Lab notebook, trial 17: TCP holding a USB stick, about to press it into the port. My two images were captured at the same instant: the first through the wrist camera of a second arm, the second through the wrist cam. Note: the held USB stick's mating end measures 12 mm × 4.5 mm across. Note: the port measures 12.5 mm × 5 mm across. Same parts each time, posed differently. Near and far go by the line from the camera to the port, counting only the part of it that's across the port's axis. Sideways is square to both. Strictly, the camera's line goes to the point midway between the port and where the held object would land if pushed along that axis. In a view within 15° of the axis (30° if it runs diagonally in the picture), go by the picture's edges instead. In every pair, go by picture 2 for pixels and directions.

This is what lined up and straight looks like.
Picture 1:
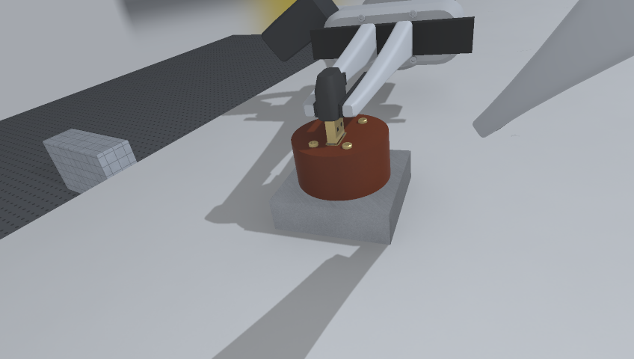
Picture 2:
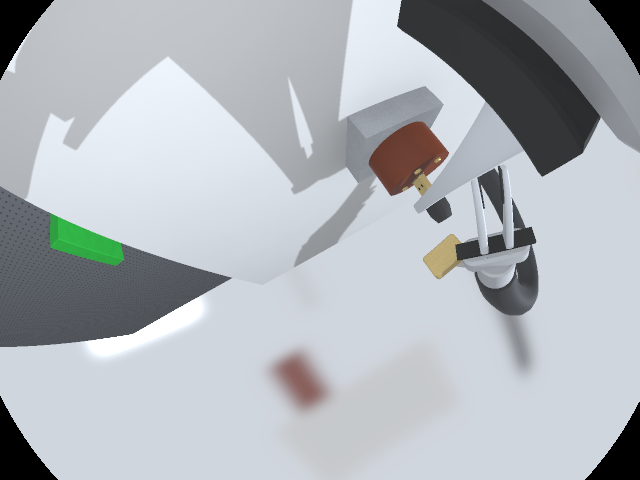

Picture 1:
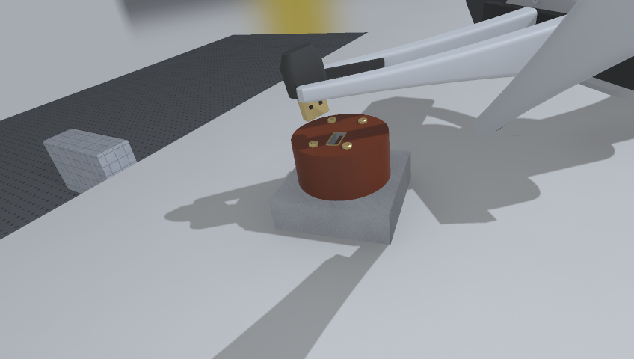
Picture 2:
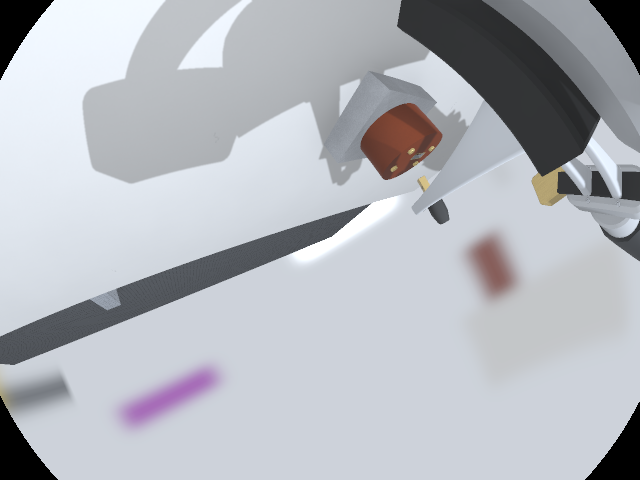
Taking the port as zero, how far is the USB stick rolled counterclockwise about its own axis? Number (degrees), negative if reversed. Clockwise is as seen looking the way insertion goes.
-37
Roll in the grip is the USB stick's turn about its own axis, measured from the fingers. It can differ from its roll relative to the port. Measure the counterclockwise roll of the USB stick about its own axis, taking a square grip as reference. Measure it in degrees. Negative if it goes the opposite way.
22
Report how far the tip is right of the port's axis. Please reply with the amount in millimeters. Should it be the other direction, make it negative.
-7.3
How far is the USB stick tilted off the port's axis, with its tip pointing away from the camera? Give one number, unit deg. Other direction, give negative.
-6
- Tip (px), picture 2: (420, 178)
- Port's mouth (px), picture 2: (418, 156)
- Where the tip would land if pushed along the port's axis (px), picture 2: (410, 163)
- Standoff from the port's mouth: 11.3 mm

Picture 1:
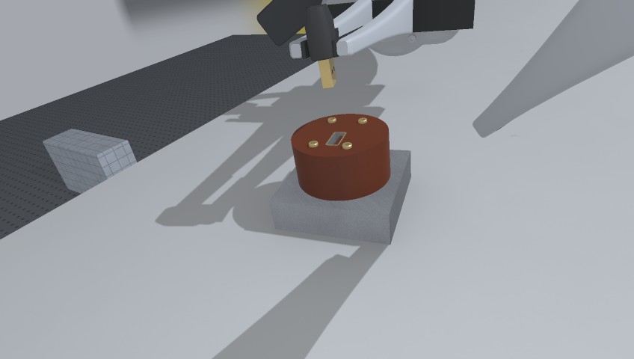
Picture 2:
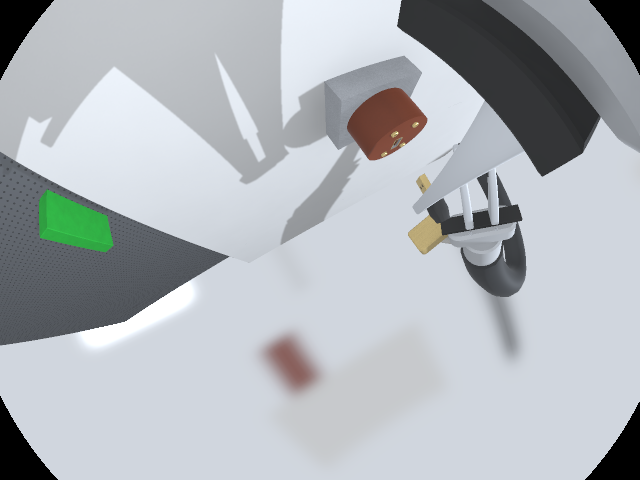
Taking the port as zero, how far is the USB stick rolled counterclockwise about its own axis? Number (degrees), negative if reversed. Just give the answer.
11
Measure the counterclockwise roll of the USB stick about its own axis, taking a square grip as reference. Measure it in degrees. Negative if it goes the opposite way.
11
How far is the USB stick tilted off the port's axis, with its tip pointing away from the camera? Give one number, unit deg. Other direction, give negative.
5
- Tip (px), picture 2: (420, 177)
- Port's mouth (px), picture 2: (396, 143)
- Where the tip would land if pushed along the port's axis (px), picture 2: (396, 144)
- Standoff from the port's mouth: 26.4 mm

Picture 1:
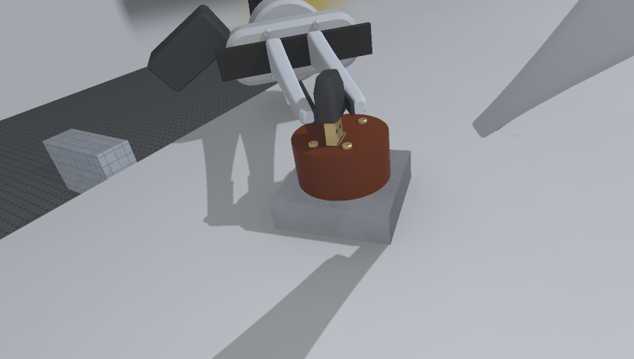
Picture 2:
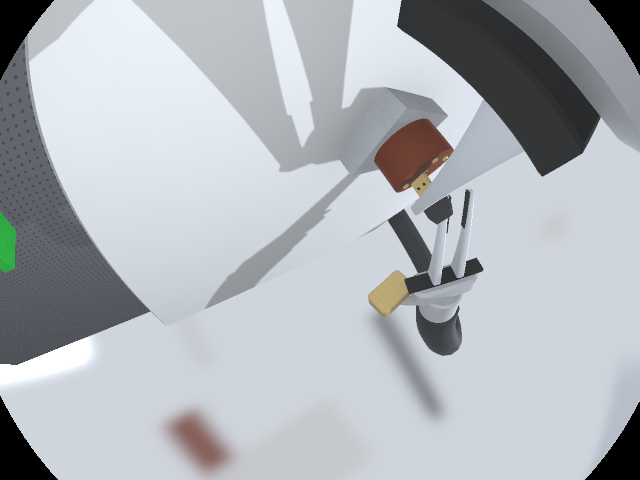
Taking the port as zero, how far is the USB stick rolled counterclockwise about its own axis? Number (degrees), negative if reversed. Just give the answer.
2
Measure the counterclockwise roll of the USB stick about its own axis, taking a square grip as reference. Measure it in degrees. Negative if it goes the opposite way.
-29
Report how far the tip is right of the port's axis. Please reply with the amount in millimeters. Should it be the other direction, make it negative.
-1.6
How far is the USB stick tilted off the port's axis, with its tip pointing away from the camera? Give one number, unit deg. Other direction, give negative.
0
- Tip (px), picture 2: (417, 178)
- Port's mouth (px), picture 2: (419, 176)
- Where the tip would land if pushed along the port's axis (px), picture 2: (417, 178)
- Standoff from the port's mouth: 0.1 mm
